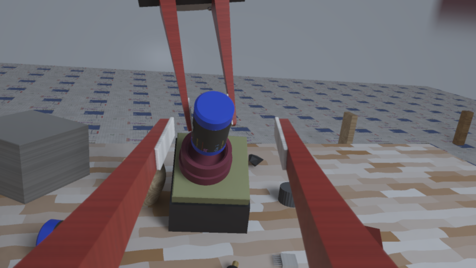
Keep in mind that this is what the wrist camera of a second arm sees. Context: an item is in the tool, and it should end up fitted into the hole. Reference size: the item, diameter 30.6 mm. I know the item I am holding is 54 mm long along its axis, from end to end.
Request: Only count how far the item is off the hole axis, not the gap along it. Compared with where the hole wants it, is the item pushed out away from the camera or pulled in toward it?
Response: Pulled in
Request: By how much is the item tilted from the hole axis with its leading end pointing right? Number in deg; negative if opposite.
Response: -1
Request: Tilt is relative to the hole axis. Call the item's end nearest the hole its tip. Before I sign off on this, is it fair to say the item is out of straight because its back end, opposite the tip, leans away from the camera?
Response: No
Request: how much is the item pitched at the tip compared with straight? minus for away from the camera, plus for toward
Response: -6°
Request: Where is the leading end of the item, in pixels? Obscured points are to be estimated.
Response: [208, 141]
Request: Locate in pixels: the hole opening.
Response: [206, 147]
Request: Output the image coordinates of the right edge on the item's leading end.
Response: [223, 143]
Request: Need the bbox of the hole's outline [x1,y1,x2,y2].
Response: [187, 132, 225, 163]
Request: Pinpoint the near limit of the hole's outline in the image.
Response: [204, 163]
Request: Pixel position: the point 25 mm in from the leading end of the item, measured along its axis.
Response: [211, 126]
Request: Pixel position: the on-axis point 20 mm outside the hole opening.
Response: [208, 134]
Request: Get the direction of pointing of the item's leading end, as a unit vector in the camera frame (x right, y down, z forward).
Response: [-0.15, 0.52, 0.84]
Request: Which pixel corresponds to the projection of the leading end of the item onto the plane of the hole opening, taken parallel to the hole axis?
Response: [207, 150]
